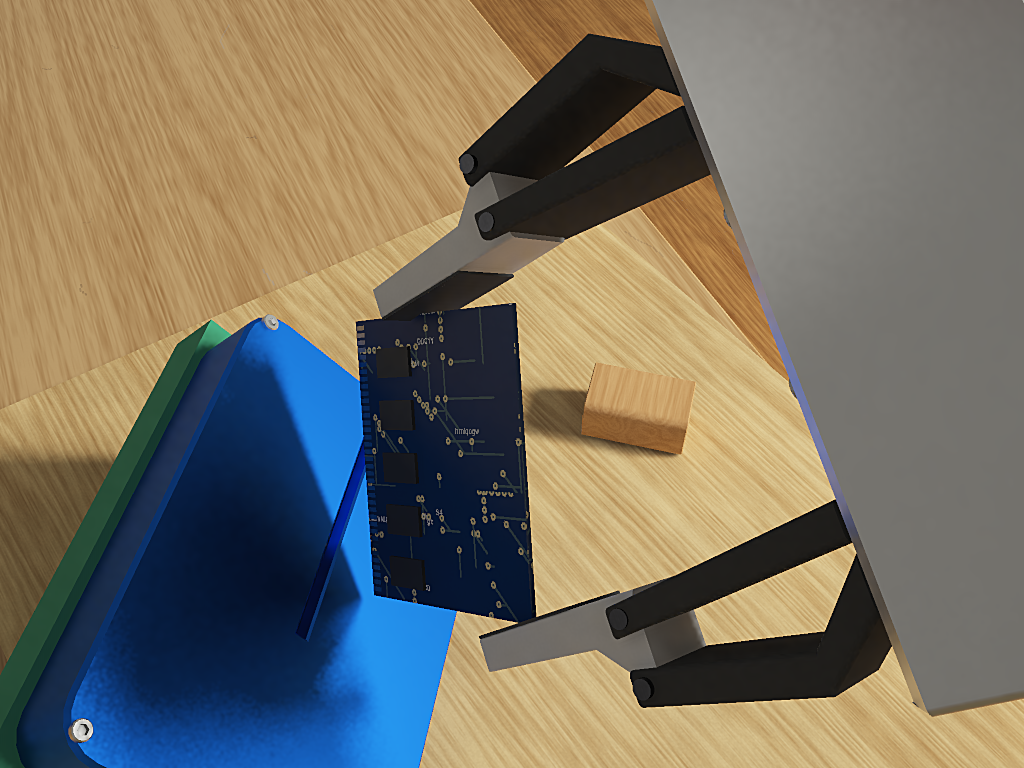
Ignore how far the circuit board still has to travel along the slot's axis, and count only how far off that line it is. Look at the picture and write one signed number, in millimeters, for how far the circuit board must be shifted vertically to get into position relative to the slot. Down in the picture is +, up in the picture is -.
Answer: +11.6 mm

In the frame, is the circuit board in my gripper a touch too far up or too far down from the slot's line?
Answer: up

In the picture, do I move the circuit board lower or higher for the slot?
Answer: Move it lower in the picture.

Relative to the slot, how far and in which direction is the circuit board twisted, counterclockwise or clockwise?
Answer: It's twisted 41° counterclockwise.

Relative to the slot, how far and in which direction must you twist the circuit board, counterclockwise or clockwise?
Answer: Twist it 41° clockwise.

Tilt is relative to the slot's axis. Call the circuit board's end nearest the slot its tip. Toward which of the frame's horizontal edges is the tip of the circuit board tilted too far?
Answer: Toward the top edge

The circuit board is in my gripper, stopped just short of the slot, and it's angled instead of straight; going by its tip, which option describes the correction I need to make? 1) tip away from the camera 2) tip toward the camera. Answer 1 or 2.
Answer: 2

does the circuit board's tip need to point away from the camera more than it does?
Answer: no

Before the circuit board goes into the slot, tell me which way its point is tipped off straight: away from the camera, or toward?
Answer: Away
